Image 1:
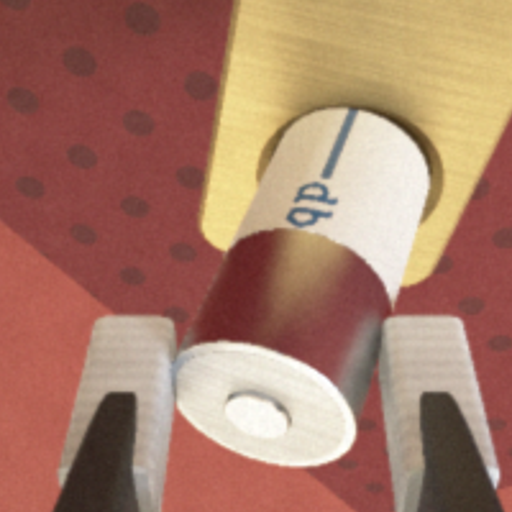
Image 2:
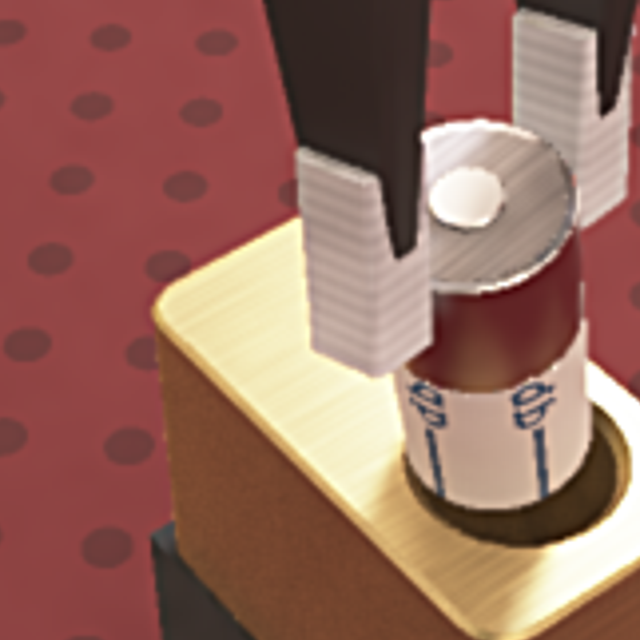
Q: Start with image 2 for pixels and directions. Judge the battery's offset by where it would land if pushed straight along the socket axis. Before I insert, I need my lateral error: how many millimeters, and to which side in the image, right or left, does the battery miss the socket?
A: 3.3 mm, left
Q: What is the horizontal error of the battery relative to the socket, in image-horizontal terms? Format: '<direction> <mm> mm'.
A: left 3.3 mm
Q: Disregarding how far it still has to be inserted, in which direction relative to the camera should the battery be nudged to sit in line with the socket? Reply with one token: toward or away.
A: toward
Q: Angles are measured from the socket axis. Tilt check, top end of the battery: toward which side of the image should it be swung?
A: Right
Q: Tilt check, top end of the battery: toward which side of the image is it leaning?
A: Left
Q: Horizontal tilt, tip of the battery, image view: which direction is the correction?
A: Left
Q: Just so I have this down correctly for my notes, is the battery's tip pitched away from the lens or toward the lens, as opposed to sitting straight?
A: Away
